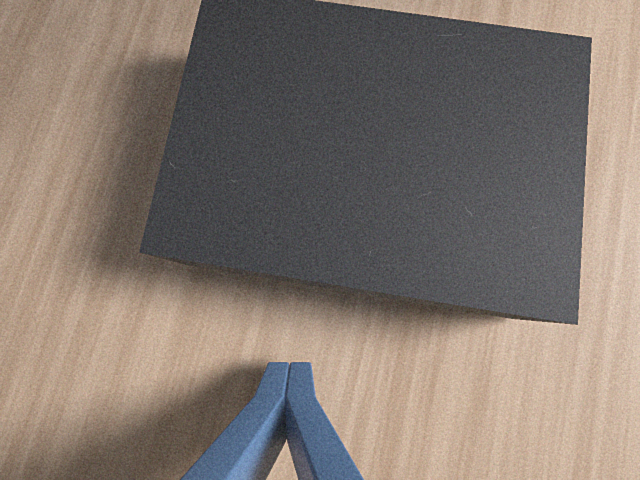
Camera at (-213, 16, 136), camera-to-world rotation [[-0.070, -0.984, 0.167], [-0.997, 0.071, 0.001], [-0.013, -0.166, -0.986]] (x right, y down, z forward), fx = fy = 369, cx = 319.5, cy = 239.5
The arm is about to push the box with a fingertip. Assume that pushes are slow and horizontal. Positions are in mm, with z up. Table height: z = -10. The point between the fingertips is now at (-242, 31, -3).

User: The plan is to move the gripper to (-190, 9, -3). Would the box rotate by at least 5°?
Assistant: No.
